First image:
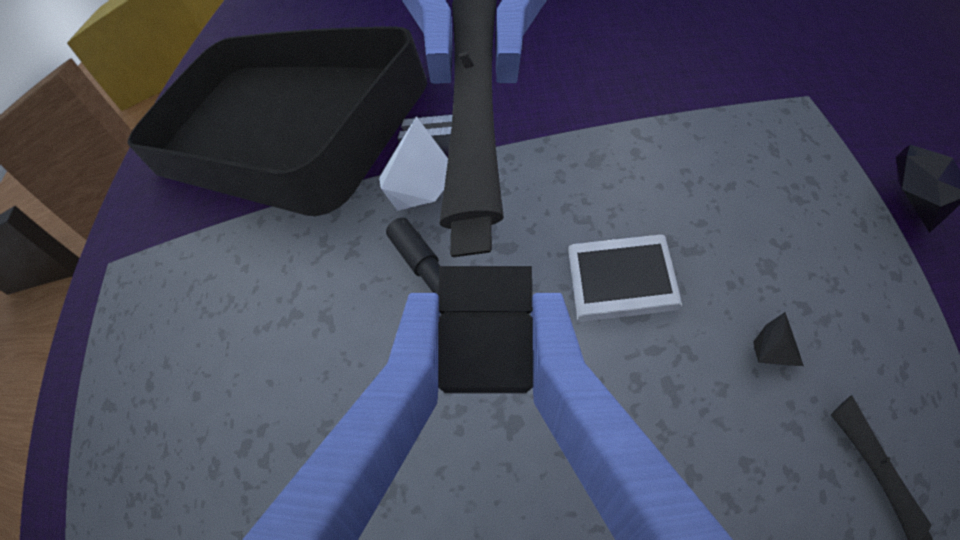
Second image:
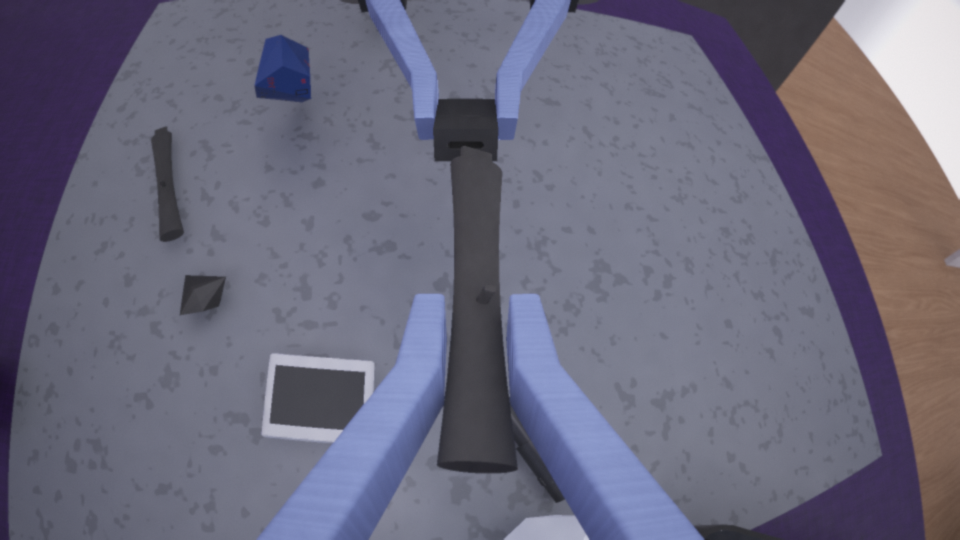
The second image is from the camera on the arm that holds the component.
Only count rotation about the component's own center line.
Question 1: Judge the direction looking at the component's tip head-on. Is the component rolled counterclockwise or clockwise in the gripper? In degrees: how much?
Counterclockwise, 19 degrees
